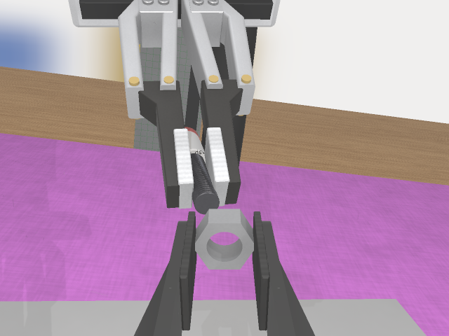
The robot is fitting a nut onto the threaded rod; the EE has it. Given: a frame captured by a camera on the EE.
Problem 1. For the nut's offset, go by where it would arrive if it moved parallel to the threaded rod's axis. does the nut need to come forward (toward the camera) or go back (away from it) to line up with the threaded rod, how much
back, 6.9 mm
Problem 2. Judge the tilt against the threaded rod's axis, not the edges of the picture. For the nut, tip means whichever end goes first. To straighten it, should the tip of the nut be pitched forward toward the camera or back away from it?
The tip should be pitched forward toward the camera.
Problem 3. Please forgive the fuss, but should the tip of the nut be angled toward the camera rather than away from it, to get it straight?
Yes
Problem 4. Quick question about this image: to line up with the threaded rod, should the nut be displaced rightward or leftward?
It should be displaced leftward.
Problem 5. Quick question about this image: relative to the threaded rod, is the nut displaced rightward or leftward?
It's displaced rightward.
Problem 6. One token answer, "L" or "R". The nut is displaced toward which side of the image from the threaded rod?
R
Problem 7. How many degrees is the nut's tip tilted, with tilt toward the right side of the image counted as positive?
11°
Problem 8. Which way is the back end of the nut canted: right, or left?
It's canted left.
